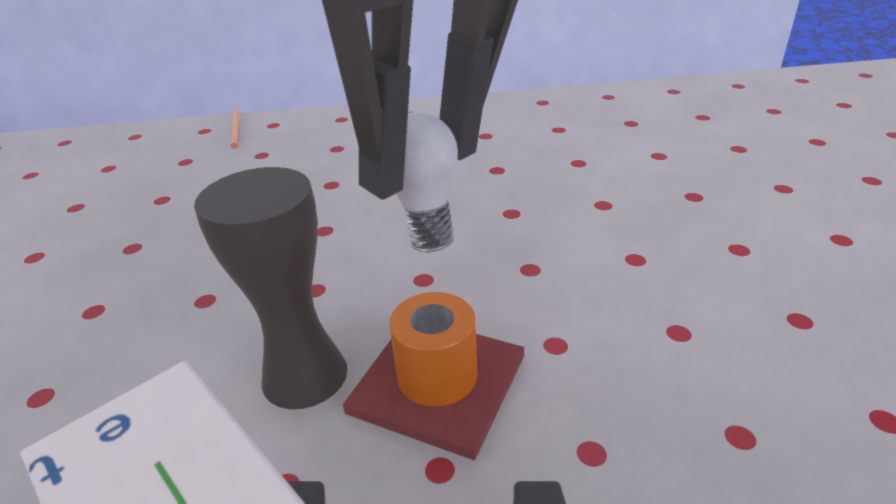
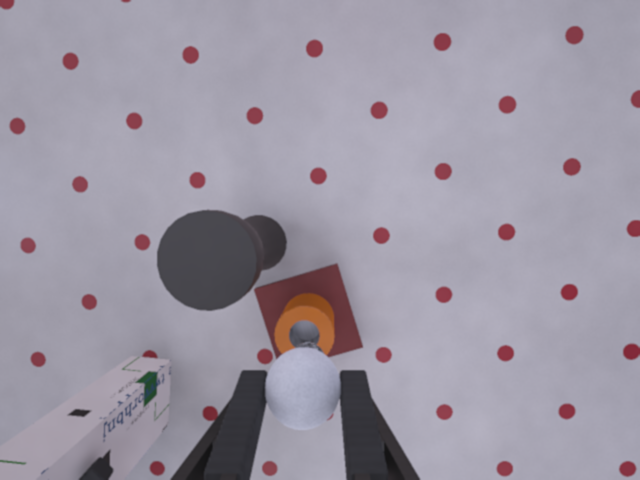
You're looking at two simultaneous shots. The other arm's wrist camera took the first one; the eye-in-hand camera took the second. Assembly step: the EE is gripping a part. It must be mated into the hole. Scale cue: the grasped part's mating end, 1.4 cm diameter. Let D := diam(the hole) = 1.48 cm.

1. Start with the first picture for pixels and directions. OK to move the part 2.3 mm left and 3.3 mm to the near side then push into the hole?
Not yet. Tilt the part's back end 4° right and 7° to the near side, pivoting on its leading end. Then make that move, and push it straight in.
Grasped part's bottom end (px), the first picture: (432, 242)
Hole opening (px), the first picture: (432, 318)
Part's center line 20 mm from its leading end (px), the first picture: (422, 182)
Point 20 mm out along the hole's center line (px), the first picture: (427, 270)
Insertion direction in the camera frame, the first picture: [0.05, 0.81, 0.58]
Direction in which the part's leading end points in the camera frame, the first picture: [0.14, 0.86, 0.48]
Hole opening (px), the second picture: (304, 335)
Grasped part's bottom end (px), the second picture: (307, 359)
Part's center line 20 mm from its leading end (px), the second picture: (304, 376)
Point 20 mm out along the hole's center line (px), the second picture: (300, 352)
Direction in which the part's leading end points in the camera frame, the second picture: [0.02, 0.07, 1.00]
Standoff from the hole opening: 28.5 mm
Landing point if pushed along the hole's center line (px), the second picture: (312, 334)
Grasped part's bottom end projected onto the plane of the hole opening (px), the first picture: (438, 311)
